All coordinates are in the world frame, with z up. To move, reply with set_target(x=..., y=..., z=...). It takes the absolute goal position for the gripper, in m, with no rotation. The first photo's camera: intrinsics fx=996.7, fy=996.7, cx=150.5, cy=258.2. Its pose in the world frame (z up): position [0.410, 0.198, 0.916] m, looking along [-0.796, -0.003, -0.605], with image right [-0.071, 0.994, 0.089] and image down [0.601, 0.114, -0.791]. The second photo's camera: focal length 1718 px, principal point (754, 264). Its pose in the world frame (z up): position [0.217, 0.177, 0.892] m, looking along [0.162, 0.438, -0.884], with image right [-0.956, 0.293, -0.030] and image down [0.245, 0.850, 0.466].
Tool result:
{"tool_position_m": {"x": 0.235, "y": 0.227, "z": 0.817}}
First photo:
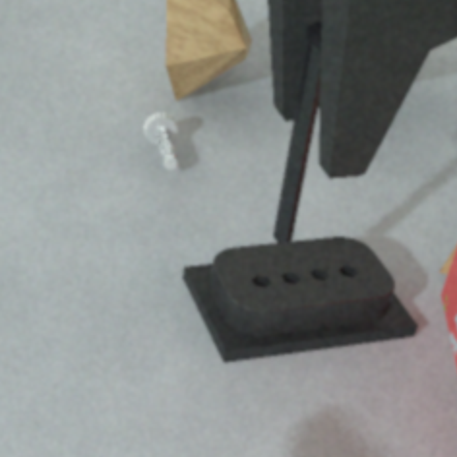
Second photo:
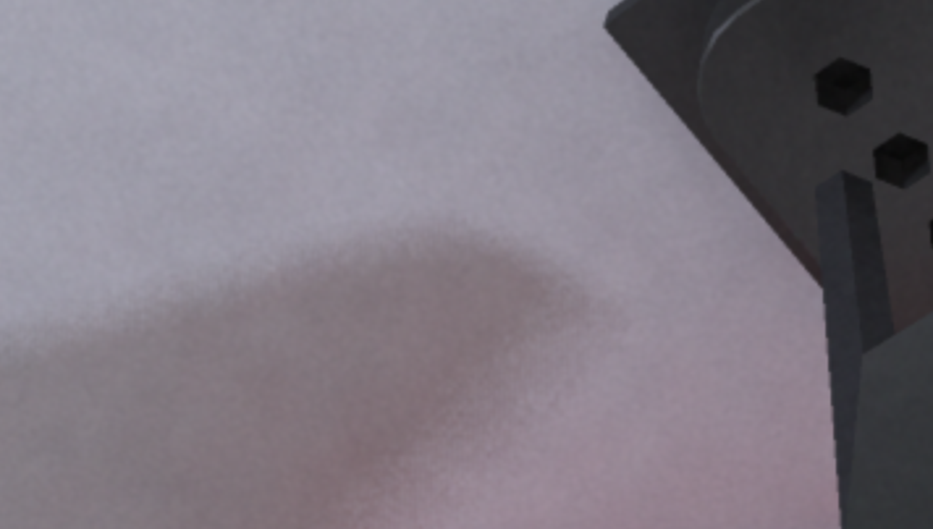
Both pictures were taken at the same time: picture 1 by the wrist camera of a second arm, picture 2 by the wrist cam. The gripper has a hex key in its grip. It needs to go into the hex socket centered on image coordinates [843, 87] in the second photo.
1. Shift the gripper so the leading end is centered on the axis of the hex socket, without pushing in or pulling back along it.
set_target(x=0.234, y=0.224, z=0.817)
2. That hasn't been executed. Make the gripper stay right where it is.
set_target(x=0.235, y=0.227, z=0.817)
